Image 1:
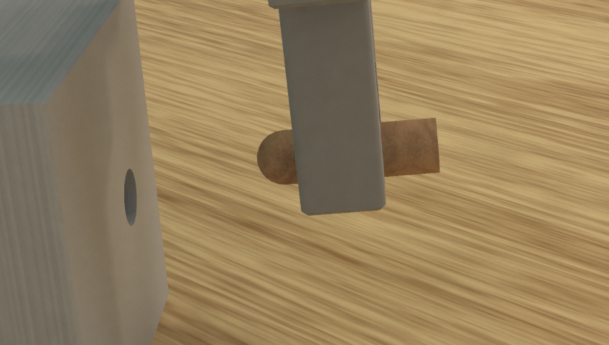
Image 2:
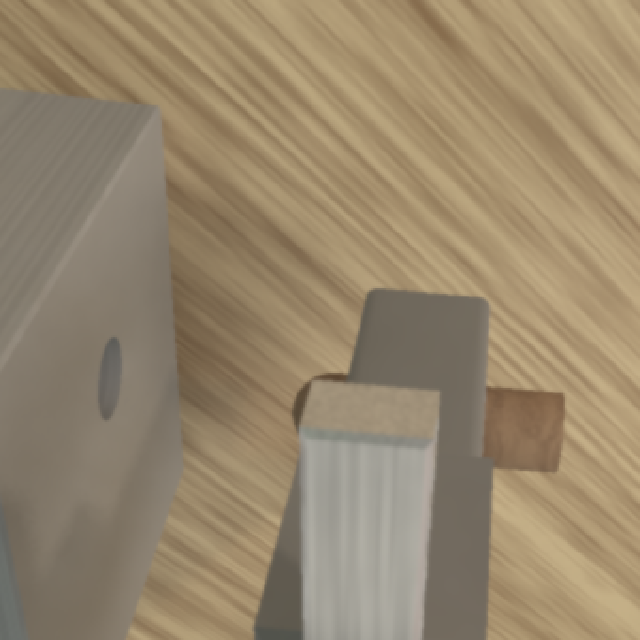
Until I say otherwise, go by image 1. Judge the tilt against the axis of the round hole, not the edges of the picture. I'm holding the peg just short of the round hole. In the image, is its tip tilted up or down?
Down

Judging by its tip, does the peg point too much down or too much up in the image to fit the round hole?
down

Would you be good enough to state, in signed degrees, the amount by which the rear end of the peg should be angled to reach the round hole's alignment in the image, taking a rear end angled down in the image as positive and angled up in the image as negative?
+3°

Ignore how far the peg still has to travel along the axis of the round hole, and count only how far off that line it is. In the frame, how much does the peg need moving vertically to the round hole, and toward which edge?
7 mm, toward the bottom edge

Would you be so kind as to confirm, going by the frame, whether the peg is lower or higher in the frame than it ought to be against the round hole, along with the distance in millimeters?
Higher, 7 mm
